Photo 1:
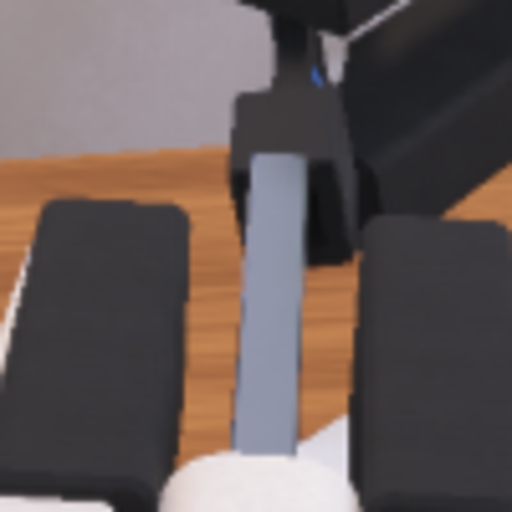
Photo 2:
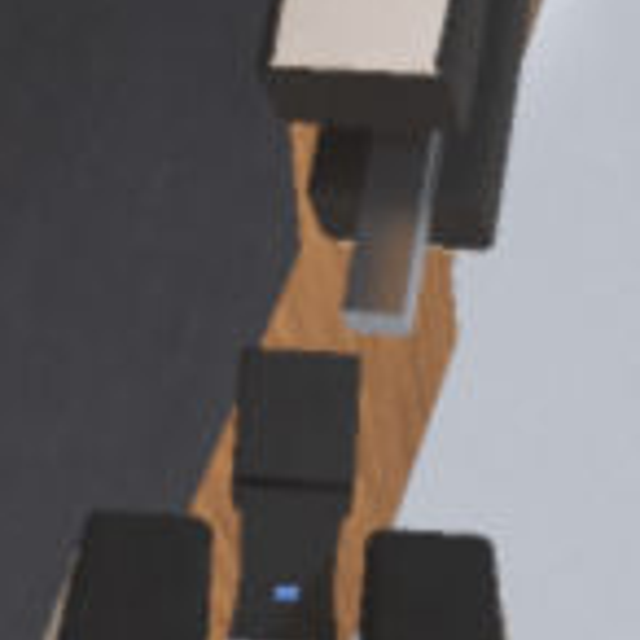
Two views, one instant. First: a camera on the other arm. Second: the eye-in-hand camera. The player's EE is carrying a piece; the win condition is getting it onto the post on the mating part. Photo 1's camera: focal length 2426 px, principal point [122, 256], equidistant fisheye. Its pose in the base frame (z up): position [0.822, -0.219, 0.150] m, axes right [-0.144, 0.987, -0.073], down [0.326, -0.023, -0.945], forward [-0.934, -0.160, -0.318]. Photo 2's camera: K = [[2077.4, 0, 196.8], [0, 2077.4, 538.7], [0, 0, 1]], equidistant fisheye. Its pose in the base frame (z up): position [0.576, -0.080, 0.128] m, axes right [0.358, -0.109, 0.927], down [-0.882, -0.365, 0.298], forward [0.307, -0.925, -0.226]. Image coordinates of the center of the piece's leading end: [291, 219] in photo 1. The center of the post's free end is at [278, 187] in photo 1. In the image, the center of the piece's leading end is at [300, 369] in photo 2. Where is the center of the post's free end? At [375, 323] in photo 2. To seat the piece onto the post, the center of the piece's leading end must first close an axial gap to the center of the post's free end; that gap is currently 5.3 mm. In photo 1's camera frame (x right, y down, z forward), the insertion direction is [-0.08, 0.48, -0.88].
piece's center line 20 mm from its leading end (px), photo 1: [298, 84]
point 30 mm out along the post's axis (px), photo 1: [286, 28]
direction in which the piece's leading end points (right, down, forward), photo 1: [-0.09, 0.58, -0.81]
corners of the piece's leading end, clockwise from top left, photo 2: [240, 344], [362, 352], [357, 393], [240, 386]
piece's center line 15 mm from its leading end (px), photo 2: [289, 538]
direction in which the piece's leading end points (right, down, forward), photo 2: [0.08, -0.94, 0.33]
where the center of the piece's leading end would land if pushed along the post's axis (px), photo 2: [311, 312]
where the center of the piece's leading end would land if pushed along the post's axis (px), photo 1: [290, 252]
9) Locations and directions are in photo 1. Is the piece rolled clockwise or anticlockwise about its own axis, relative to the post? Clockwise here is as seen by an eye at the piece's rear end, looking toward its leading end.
clockwise
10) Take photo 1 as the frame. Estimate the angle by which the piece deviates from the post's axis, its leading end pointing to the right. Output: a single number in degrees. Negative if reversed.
0
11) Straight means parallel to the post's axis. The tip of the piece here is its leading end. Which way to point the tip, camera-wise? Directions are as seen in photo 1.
Toward the camera.
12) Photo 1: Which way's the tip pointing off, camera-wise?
Away from the camera.
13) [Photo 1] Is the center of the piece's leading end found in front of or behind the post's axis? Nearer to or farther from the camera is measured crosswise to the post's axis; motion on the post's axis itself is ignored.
behind
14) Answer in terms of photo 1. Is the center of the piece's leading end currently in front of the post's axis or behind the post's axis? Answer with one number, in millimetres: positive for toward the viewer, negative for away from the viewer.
-5.4
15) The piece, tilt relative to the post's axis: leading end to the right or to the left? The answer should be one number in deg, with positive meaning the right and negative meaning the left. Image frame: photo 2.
-7
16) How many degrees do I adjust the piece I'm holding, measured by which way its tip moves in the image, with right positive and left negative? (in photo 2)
7°
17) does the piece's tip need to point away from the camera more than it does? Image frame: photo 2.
no
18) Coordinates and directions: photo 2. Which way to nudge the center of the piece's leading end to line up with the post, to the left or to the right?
right
